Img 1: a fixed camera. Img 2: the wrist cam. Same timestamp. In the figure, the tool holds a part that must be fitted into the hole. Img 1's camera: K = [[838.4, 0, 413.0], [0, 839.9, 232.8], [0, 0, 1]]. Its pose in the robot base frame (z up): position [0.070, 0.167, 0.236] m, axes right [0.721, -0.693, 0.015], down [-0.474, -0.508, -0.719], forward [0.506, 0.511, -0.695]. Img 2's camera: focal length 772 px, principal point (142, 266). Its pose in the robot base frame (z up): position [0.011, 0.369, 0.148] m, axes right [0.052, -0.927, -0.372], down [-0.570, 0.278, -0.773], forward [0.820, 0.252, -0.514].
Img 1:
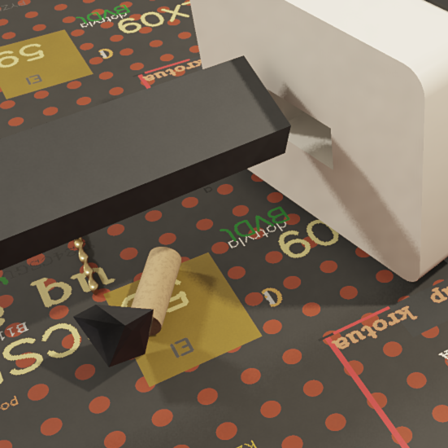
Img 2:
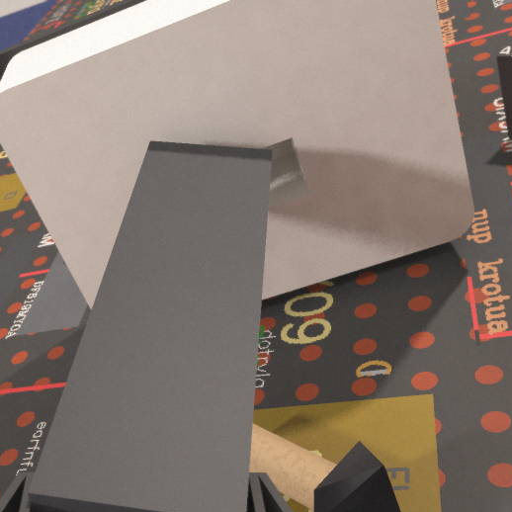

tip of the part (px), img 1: (264, 104)
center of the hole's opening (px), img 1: (300, 129)
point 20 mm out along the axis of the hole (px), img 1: (261, 151)
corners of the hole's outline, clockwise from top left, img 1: (267, 88), (330, 128), (333, 170), (272, 130)
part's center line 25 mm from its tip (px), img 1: (206, 126)
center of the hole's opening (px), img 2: (243, 186)
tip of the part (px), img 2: (209, 173)
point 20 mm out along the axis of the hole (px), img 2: (250, 217)
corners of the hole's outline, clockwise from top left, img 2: (176, 178), (292, 137), (310, 193), (198, 231)
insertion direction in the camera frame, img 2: [0.00, -0.55, 0.83]
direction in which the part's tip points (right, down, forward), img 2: [0.17, -0.59, 0.79]
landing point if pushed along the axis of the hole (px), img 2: (206, 158)
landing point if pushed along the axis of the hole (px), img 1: (284, 93)
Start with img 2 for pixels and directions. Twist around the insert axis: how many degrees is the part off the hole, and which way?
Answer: 22°, clockwise
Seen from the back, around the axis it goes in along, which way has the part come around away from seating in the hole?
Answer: Clockwise
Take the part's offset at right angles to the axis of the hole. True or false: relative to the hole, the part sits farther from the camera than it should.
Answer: False
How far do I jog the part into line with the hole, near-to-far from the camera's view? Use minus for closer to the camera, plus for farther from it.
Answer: +12.1 mm
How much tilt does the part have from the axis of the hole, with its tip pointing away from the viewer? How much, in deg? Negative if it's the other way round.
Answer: -1
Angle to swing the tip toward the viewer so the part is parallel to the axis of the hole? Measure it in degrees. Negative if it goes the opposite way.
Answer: -1
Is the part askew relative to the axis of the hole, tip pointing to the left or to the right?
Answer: right
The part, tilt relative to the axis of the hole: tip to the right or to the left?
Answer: right
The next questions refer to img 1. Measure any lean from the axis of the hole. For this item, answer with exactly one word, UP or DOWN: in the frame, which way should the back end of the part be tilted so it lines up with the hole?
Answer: DOWN
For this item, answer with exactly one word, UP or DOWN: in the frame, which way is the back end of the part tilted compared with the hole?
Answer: UP
